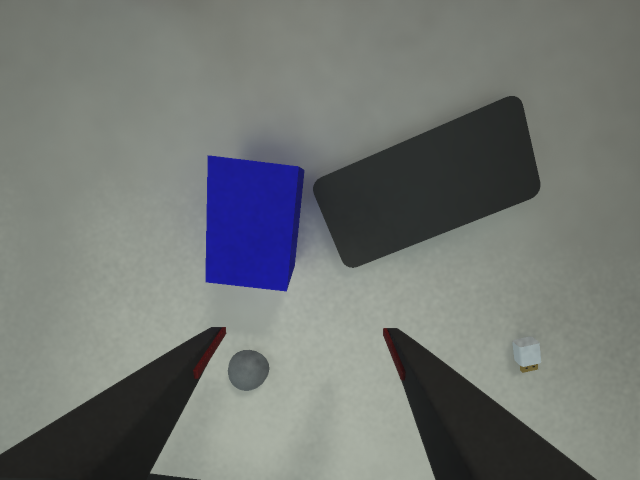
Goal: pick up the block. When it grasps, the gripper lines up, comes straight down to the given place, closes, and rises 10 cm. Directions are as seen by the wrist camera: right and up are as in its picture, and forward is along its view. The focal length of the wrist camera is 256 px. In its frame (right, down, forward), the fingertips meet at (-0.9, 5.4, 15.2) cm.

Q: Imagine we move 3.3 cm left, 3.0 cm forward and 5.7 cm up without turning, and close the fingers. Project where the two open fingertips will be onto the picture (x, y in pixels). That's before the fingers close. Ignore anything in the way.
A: (195, 235) and (325, 235)

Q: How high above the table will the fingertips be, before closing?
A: 3.0 cm

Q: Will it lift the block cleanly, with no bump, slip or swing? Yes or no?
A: Yes

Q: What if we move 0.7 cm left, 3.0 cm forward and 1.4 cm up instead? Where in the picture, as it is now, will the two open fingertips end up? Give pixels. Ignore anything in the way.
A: (231, 296) and (362, 297)

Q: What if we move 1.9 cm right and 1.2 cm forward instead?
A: (263, 323) and (408, 324)
